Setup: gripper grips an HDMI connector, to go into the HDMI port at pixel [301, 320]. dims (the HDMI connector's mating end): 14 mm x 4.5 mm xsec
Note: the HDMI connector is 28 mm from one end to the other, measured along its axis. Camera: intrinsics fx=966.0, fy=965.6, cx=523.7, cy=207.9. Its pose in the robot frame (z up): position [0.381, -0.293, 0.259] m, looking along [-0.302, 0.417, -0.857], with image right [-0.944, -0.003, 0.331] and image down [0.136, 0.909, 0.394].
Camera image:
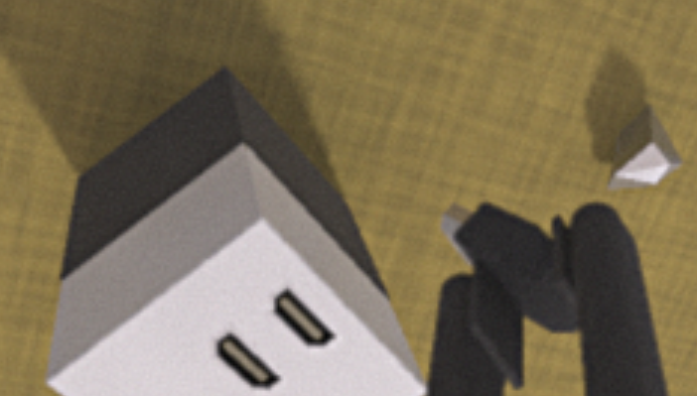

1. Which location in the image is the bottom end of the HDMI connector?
[462, 237]

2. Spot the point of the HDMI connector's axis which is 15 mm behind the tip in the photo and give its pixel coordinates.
[516, 265]

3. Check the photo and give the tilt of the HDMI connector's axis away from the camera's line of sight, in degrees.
41 deg

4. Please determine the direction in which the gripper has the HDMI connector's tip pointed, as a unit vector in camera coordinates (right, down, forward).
[-0.62, -0.28, 0.73]

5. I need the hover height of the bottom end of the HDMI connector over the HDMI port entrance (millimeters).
16 mm

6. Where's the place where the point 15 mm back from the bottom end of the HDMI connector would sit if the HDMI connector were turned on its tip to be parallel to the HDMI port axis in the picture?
[488, 276]

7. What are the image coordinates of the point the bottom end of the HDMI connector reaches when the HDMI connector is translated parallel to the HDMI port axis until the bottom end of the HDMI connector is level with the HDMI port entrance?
[439, 202]

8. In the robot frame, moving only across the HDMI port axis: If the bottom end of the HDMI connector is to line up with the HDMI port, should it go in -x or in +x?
+x

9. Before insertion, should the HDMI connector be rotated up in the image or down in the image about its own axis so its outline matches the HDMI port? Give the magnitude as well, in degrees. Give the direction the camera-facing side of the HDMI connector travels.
down, 1 deg

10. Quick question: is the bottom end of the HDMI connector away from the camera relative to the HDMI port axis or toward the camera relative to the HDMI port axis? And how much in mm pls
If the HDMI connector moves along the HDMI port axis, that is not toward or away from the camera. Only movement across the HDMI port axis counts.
toward, 11 mm

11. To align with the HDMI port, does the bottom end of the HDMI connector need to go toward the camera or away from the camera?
away

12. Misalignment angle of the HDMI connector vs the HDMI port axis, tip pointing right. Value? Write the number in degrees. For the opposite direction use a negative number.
-19

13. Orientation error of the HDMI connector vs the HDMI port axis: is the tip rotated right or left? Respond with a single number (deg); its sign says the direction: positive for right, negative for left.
-19

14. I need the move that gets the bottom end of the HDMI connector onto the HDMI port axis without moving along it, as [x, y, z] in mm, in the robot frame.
[27.3, 20.4, 0.0]
